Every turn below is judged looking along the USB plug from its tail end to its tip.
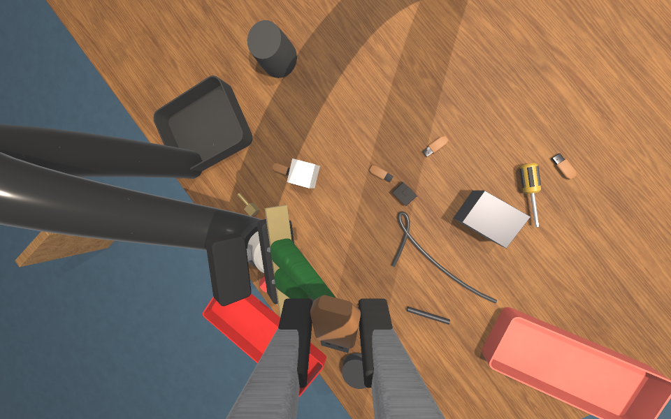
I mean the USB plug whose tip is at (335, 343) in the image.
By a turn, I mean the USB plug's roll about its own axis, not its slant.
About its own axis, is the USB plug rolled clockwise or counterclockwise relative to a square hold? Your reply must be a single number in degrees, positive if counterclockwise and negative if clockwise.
-14.6
